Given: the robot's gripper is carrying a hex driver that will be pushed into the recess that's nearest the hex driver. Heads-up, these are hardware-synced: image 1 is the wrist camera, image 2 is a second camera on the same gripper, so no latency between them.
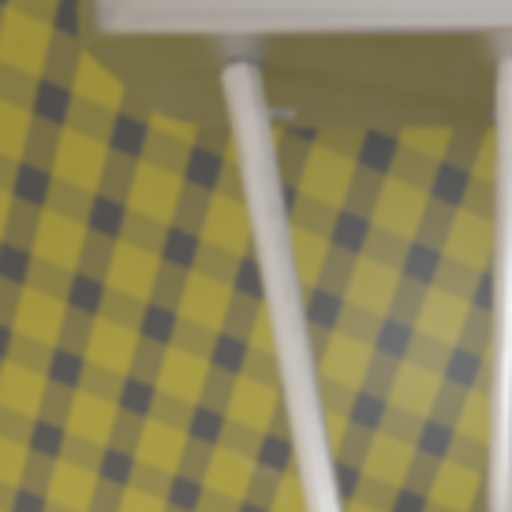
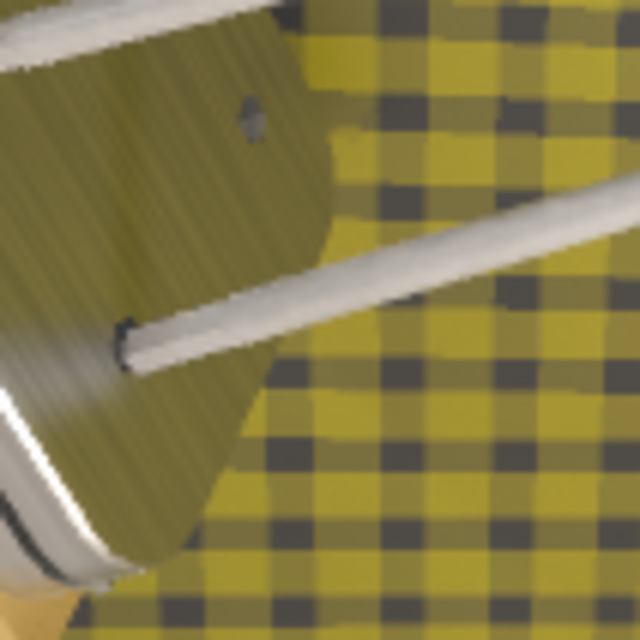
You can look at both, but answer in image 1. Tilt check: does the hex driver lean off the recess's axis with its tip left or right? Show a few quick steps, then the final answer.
Tip at [239, 69]
30 mm back along its center line: [293, 348]
If it were straight, that would be at [253, 359]
The difference has a component of 40.4 px right
At about 8.65 px/mm, that's 40.4 / 8.65 = 4.7 mm
Its tail end leans asin(4.7 / 30) = 9° that way, so its tip points left
So: left
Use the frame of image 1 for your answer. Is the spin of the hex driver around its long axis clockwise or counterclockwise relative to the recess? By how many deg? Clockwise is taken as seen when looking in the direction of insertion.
Can't tell exactly from this view: probably between 16° clockwise and 20° counterclockwise. A closer look or another angle would help.
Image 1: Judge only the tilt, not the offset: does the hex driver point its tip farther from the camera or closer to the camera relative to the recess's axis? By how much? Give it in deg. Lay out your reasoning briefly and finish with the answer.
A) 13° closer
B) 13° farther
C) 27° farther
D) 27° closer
If it were straight, the hex driver would be seen about 79° from end-on
It's seen about 66° from end-on
Its tail end leans 79 - 66 = 13° closer to the camera, so its tip points farther from the camera
So: B
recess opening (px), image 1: [246, 62]
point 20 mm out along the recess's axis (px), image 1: [255, 261]
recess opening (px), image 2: [128, 345]
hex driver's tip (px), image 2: [140, 349]
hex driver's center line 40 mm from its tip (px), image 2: [550, 224]
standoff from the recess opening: 0.6 mm
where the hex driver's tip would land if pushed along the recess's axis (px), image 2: [132, 352]
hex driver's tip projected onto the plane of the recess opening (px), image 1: [239, 62]
